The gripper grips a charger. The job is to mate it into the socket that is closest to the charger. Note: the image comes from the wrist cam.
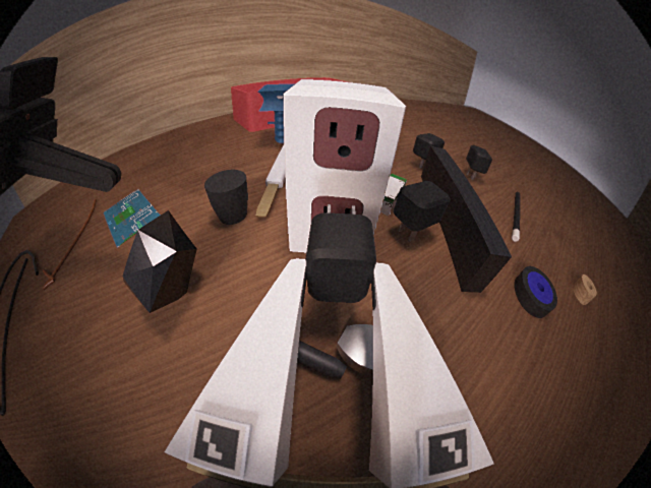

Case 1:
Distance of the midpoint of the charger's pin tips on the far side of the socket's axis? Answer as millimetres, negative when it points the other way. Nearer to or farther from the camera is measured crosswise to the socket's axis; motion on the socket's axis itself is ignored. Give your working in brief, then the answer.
Tip at [340, 216], socket at [336, 219]
Gap along the axis ≈ 11.0 mm
Pushed straight in, it lands at [340, 204]
Its miss has a component of 14.4 px towards the camera
Scale that way ≈ 1.3 px/mm
Offset = 14.4 / 1.3 = 11.1 mm
So: -11.1
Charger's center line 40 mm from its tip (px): [339, 276]
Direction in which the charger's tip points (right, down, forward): [0.06, -0.72, 0.69]
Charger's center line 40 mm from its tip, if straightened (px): [339, 276]
